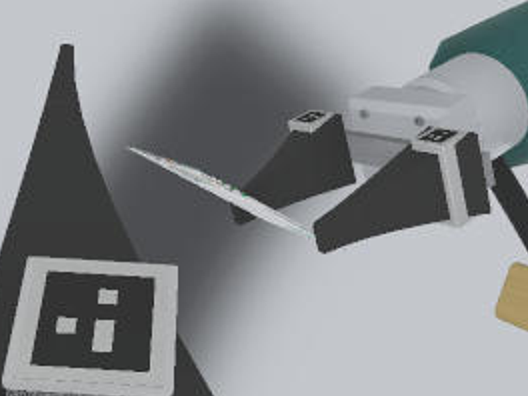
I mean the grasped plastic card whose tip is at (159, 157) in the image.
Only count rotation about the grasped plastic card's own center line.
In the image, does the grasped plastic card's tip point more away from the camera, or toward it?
Toward
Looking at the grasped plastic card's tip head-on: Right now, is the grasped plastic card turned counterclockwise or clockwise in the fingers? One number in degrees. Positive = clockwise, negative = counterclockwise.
2.3
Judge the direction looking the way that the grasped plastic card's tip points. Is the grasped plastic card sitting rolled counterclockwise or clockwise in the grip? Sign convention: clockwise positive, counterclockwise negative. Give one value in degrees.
-2.3
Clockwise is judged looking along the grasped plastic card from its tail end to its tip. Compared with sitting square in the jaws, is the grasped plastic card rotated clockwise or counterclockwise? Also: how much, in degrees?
Counterclockwise, 2.3°
